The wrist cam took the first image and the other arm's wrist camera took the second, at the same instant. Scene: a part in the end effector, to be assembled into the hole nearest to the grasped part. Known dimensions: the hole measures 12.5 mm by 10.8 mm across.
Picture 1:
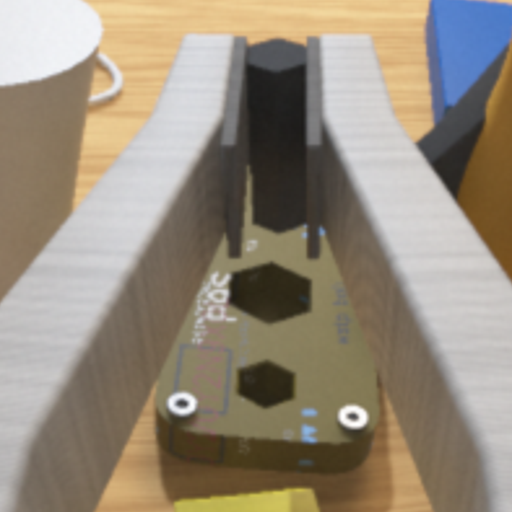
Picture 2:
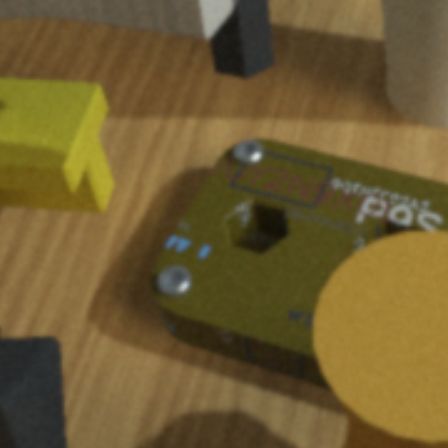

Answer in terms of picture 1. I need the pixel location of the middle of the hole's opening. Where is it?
(266, 384)
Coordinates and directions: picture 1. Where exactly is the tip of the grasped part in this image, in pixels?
(279, 214)
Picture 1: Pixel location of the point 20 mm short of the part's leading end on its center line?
(278, 119)
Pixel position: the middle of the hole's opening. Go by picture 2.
(256, 225)
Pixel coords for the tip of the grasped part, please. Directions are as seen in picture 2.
(243, 58)
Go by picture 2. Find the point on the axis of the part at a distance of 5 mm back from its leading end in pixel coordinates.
(239, 32)
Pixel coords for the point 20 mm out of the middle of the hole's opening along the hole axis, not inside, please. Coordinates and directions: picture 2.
(244, 155)
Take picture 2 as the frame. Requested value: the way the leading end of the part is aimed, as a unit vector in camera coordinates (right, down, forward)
[0.04, 0.76, 0.65]
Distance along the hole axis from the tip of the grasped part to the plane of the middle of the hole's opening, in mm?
42 mm
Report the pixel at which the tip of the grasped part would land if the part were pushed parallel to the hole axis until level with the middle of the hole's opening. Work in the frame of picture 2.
(268, 223)
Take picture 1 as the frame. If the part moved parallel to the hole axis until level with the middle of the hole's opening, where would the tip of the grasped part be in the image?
(260, 376)
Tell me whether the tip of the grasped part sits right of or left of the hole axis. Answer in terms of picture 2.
Right
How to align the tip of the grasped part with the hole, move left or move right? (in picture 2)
Left
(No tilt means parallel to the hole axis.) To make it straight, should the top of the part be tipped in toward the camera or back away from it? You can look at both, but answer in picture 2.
It should be tipped 6.4 degrees in toward the camera.
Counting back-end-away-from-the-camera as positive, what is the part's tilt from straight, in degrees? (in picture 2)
6.4 degrees
